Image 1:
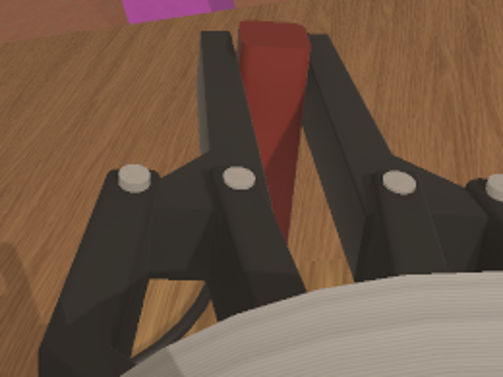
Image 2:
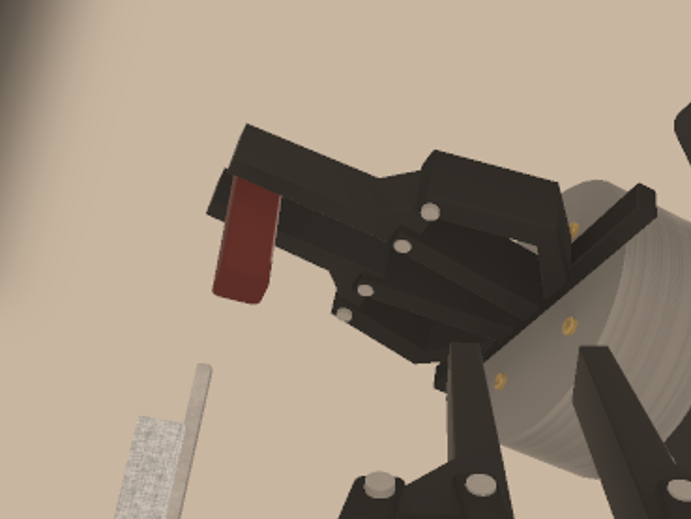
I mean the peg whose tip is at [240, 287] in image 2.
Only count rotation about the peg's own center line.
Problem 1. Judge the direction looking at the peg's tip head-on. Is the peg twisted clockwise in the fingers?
no
